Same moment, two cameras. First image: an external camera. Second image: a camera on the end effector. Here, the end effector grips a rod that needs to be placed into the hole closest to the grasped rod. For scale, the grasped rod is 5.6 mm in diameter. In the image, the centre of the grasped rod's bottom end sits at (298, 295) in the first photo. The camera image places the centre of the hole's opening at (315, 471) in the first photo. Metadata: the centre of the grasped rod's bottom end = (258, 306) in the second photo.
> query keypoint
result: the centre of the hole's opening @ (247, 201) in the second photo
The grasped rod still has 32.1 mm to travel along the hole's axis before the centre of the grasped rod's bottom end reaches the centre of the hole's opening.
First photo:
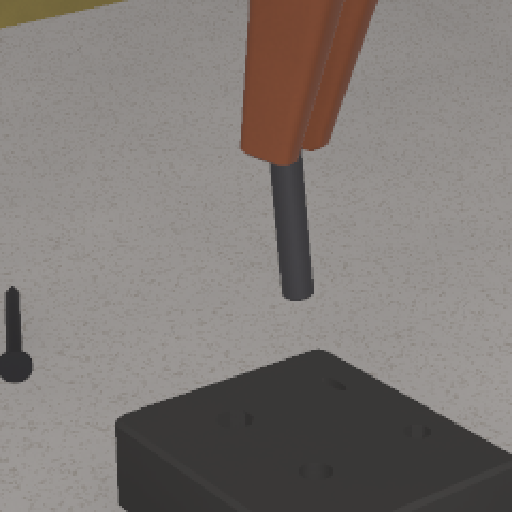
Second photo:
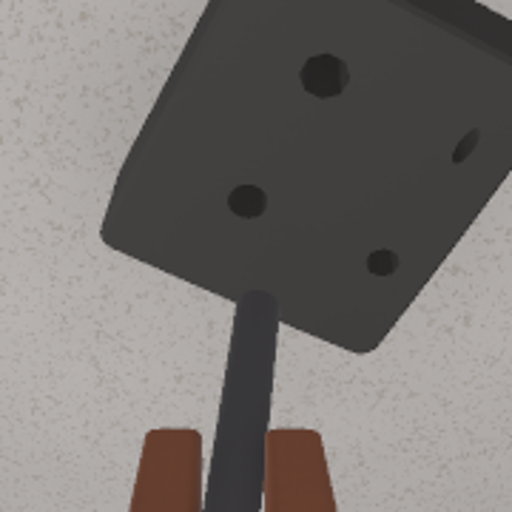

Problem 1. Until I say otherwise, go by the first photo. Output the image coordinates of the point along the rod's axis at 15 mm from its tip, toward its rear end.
(290, 214)

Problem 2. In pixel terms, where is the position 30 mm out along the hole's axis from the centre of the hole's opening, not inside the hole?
(317, 319)

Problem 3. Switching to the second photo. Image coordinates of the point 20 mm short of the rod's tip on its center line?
(245, 406)

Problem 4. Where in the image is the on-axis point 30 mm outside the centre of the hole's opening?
(233, 326)

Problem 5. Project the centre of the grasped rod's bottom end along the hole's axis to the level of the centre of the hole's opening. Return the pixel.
(269, 173)

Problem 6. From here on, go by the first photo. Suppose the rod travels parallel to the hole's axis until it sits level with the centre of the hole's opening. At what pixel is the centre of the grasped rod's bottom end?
(296, 456)

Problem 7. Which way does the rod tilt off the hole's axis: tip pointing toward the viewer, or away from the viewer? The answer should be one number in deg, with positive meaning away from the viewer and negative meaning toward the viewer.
-1.5

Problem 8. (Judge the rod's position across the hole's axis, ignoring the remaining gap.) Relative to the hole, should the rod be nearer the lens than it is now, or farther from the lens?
Nearer

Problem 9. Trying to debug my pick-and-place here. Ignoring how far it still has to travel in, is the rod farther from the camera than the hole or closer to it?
Farther

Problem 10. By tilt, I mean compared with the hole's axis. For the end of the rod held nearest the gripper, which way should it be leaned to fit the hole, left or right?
right

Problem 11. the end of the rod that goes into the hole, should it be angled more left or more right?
left
